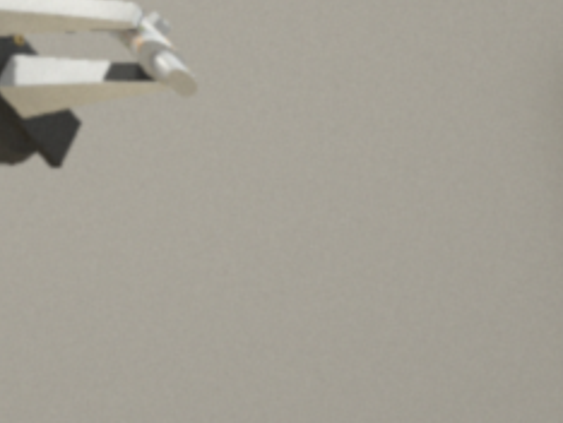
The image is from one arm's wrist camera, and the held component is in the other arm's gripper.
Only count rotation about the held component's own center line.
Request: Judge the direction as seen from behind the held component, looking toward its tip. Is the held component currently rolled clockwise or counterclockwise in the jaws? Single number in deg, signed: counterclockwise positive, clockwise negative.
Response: -9
